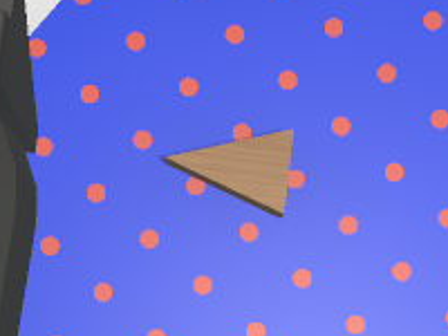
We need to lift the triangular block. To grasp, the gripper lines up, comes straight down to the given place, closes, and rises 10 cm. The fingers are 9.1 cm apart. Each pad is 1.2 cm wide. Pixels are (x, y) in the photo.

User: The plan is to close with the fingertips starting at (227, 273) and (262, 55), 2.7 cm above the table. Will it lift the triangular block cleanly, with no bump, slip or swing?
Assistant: No
